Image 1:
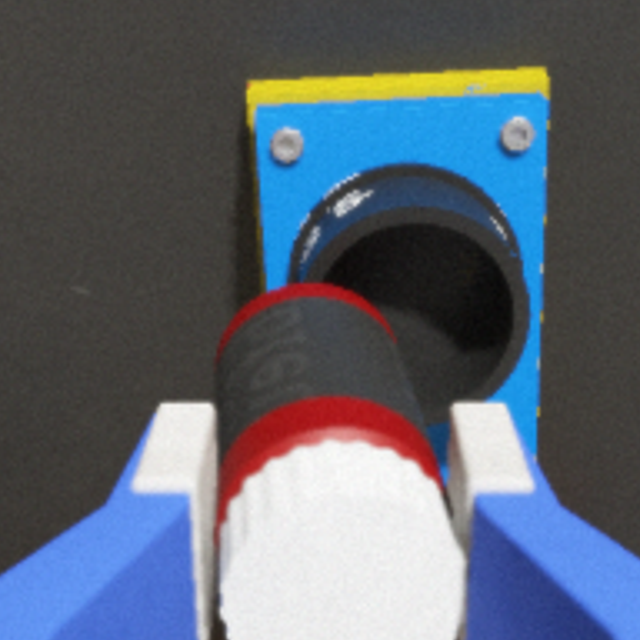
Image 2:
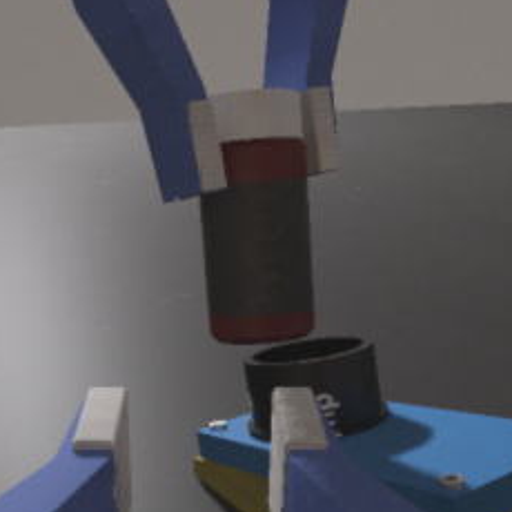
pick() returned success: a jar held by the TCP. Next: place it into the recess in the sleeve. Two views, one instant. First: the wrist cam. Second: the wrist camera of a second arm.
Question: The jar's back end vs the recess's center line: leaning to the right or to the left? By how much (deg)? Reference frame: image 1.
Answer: Right, 4°
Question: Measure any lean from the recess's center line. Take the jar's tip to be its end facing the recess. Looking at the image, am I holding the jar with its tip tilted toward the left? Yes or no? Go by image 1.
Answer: Yes
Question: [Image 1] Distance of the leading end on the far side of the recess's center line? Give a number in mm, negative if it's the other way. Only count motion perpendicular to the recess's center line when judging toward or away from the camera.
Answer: 3
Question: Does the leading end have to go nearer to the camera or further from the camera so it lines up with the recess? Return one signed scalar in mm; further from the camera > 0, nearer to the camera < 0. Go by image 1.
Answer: -3
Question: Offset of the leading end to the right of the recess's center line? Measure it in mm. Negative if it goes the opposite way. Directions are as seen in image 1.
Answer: -19
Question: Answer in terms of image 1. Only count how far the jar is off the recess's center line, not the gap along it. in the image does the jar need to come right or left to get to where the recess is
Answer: right
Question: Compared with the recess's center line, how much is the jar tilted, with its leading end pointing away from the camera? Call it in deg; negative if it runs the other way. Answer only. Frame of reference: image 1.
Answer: -3
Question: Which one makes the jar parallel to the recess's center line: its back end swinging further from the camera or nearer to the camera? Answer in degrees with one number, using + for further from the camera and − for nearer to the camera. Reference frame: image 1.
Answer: -3
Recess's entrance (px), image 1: [413, 321]
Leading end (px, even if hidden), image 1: [306, 365]
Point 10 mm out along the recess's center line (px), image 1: [417, 342]
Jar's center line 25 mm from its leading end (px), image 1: [318, 435]
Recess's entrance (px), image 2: [307, 349]
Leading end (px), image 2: [262, 337]
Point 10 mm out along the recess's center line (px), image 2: [302, 317]
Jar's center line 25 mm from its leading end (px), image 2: [257, 250]
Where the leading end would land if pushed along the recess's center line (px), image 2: [267, 364]
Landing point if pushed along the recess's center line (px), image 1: [307, 347]
